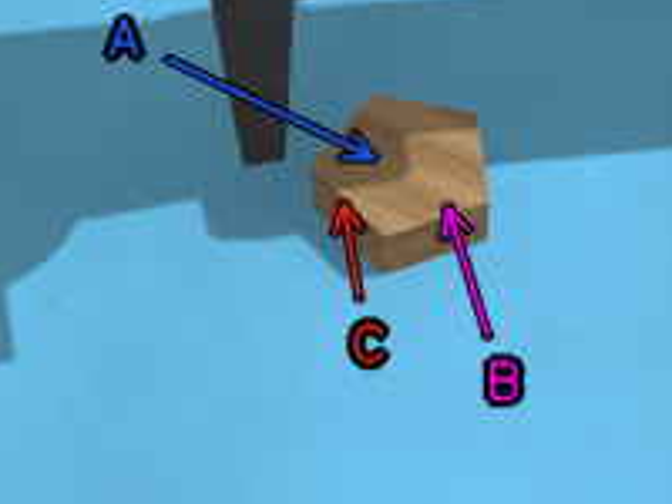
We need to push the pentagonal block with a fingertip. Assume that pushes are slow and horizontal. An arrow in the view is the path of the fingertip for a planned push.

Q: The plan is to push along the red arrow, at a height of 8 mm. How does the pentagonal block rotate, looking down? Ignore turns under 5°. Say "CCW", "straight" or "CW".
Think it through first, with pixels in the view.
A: The push goes from (359, 298) to (343, 204).
In the view, it goes mostly up.
The center of mass is at (406, 181).
The push's line passes left of the center of mass.
Pushing up, left of the center of mass, turns it clockwise.
Answer: CW
